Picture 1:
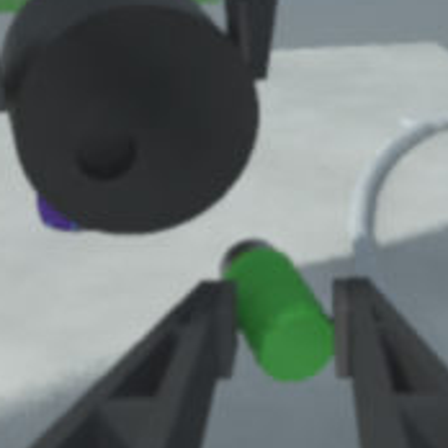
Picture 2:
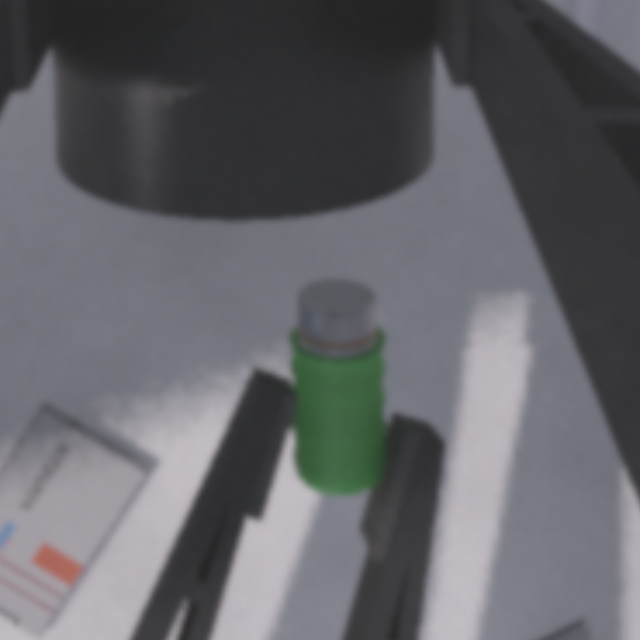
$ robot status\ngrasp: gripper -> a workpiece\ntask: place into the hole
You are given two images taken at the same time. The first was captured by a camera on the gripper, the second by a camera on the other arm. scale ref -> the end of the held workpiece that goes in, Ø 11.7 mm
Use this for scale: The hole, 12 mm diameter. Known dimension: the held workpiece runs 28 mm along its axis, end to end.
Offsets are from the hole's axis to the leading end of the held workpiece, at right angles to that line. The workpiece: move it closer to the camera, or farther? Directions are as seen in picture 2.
Closer
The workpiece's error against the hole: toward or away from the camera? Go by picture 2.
Away
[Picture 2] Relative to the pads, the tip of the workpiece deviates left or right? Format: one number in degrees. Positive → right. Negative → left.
-20
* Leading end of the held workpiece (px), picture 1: (248, 264)
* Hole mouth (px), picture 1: (106, 153)
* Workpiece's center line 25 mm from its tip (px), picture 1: (293, 340)
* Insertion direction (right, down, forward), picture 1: [-0.34, -0.45, 0.83]
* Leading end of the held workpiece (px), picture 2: (336, 295)
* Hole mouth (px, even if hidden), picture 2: (190, 134)
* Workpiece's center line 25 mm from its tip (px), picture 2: (339, 452)
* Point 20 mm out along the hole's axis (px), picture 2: (193, 275)
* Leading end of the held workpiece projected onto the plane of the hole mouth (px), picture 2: (335, 103)
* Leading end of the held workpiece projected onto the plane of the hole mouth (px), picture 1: (208, 195)
